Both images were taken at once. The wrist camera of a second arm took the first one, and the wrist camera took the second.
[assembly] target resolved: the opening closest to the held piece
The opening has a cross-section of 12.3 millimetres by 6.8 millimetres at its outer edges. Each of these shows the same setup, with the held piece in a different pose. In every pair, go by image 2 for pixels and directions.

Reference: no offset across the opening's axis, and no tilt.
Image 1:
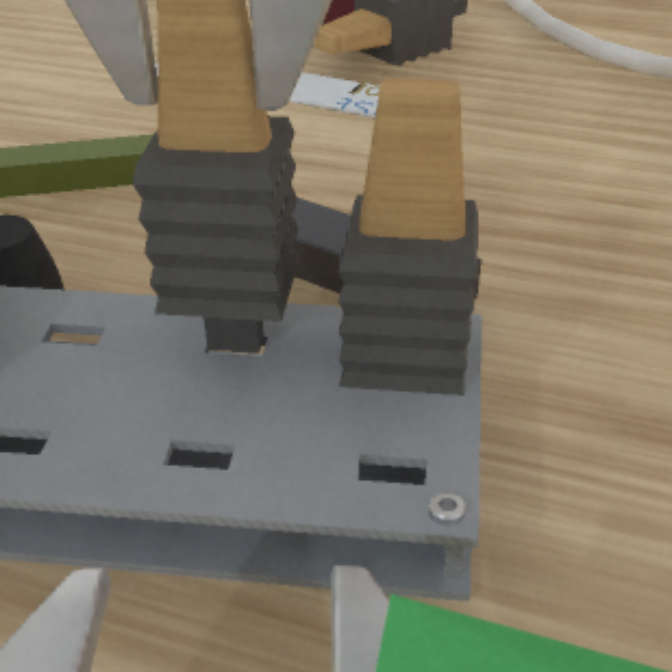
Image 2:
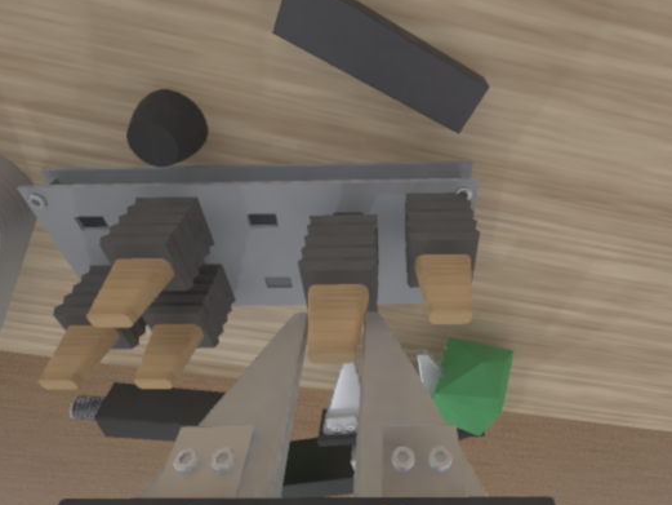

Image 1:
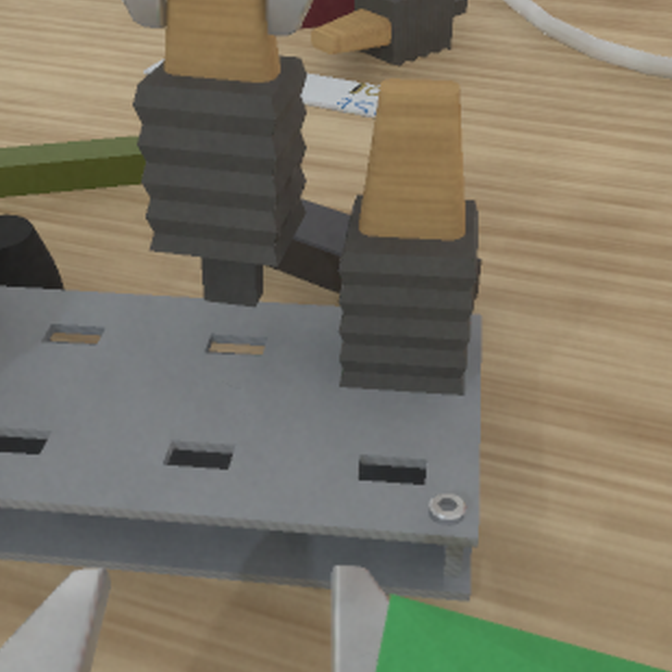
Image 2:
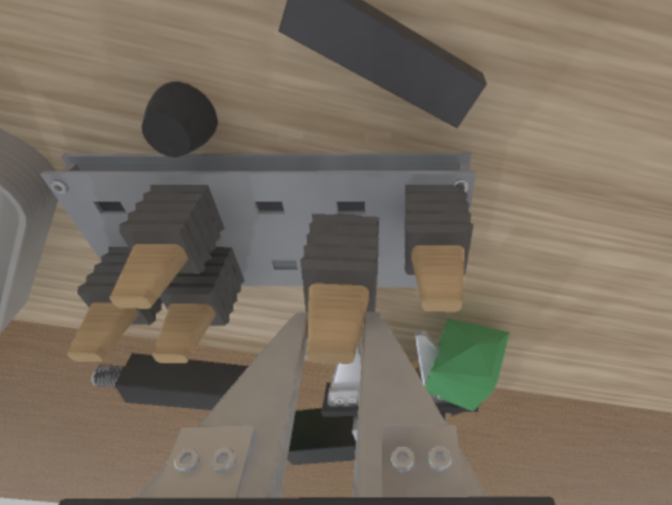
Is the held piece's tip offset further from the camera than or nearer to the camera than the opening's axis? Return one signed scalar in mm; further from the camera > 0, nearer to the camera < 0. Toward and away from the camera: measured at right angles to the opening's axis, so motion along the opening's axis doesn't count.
-1.7
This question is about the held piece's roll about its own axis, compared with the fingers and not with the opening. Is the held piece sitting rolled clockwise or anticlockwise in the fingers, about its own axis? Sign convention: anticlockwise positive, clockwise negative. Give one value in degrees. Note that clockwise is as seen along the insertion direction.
-4.5
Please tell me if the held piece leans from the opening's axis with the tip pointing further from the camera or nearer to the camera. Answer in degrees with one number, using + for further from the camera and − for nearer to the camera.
4.0
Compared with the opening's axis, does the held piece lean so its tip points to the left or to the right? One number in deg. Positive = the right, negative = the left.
-0.9
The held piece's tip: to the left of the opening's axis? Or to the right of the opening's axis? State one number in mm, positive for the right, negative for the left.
-0.3
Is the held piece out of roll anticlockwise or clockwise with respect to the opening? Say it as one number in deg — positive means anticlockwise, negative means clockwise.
-4.5
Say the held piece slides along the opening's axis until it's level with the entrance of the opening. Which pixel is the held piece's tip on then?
[350, 204]
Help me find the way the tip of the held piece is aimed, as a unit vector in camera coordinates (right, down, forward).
[0.00, -0.66, 0.75]

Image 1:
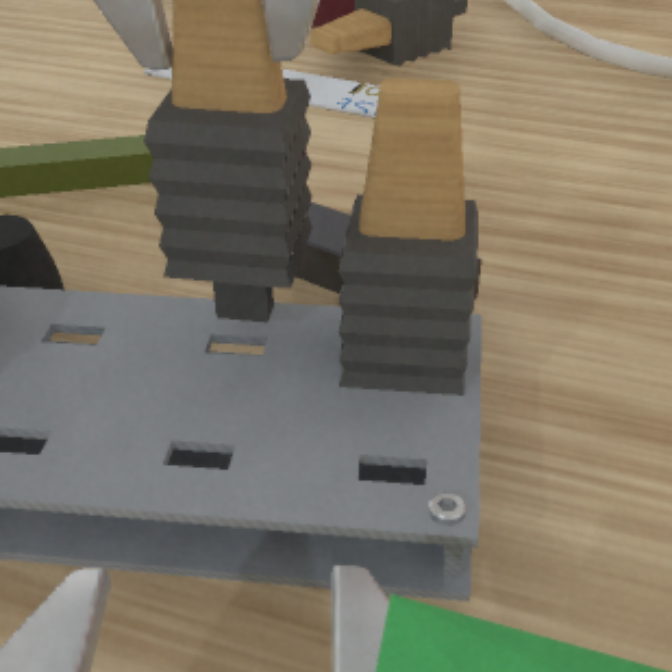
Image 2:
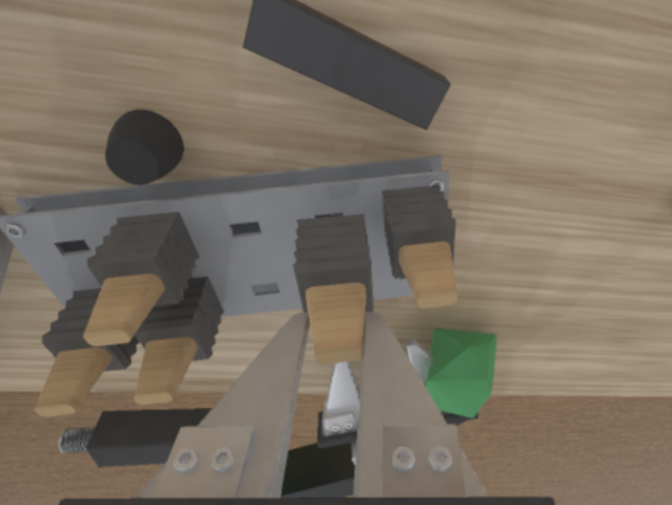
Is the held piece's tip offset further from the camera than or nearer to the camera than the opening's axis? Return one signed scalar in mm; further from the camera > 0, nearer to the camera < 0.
-3.3
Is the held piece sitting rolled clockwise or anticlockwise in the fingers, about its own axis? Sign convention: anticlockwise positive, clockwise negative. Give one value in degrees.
0.0
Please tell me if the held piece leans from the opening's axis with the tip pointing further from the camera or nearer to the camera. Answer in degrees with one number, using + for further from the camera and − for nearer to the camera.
0.0
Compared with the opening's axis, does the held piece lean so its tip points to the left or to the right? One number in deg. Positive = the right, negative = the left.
-0.8
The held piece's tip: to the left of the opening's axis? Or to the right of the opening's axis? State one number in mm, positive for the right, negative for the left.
1.4
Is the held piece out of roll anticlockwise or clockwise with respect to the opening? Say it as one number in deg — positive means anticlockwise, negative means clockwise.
-2.0
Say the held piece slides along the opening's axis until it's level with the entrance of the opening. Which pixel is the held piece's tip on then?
[332, 214]
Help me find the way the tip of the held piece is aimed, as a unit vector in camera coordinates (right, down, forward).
[-0.12, -0.65, 0.75]

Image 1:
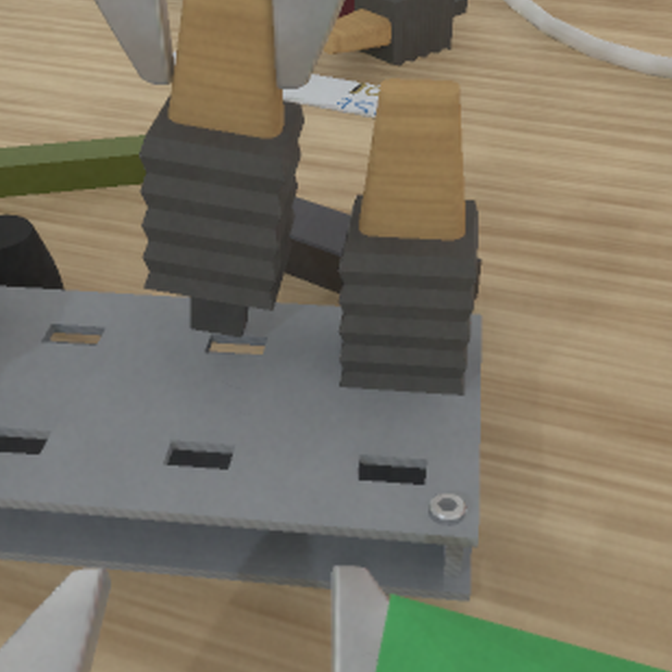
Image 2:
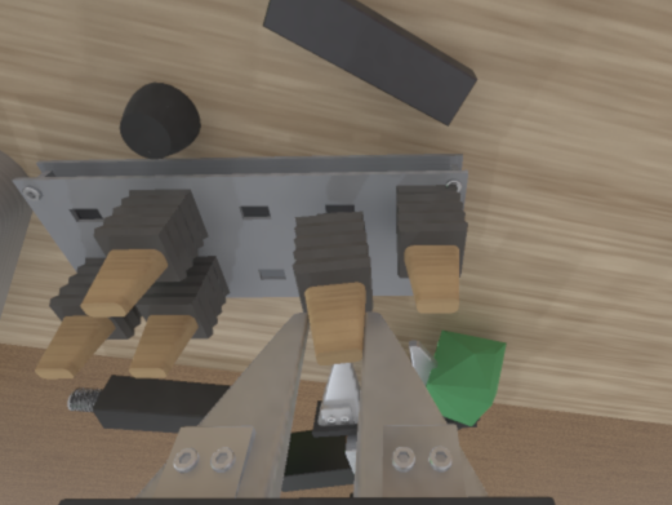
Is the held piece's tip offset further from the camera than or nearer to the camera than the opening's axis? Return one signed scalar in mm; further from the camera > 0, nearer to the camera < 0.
0.8
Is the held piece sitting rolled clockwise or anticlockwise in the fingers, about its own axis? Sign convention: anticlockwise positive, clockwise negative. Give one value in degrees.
-0.1
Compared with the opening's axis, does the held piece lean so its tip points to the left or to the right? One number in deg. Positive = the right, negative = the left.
-7.6
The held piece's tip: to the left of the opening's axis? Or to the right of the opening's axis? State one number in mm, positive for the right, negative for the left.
-3.2
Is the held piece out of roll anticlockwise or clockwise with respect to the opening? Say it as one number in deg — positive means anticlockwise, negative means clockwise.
0.0
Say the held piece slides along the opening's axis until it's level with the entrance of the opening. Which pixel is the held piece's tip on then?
[332, 211]
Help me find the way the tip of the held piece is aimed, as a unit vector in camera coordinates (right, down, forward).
[-0.13, -0.67, 0.73]

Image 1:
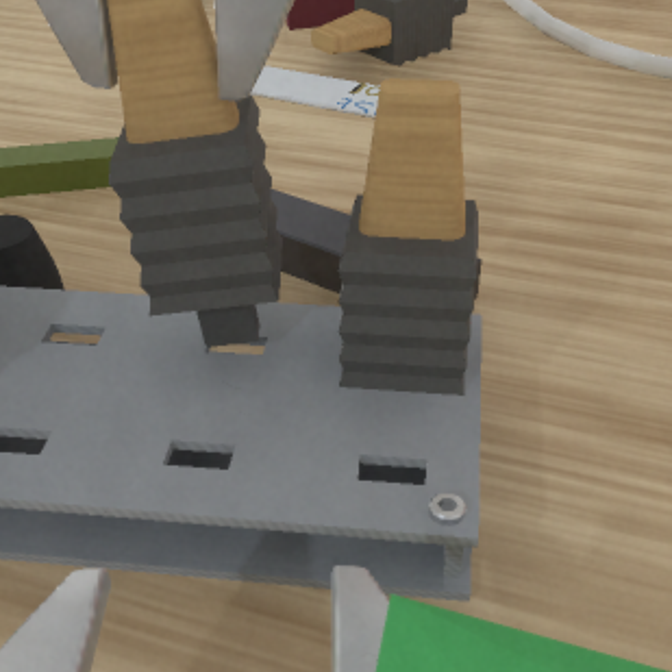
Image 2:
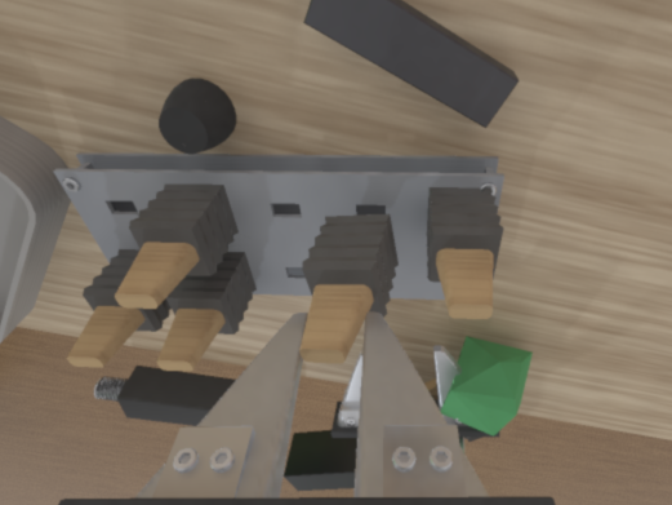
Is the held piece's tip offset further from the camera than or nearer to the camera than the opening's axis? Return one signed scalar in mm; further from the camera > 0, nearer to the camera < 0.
1.7
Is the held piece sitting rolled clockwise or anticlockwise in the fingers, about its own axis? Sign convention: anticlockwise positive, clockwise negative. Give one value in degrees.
7.8
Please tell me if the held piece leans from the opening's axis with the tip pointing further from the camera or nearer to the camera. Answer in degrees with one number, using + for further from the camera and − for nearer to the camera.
-1.3
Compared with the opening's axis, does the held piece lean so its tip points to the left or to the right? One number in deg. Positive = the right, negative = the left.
6.3
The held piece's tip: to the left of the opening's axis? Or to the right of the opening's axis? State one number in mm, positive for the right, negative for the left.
0.3
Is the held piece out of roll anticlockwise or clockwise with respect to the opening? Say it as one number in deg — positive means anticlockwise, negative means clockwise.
7.8
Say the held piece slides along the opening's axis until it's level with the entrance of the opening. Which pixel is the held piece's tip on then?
[371, 215]
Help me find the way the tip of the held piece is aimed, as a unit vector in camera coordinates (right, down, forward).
[0.17, -0.66, 0.73]
